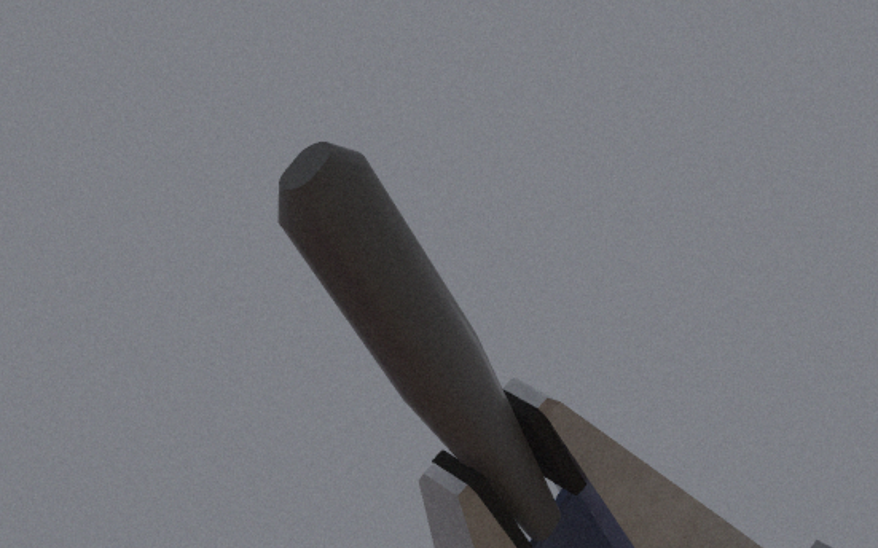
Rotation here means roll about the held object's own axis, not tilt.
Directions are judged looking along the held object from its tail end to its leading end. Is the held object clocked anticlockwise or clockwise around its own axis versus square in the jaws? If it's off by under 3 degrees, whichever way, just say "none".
Clockwise

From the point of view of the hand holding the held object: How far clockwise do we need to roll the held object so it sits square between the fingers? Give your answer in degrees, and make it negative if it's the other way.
-12

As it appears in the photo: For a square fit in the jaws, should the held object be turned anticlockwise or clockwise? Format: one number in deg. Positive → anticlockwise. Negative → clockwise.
-12
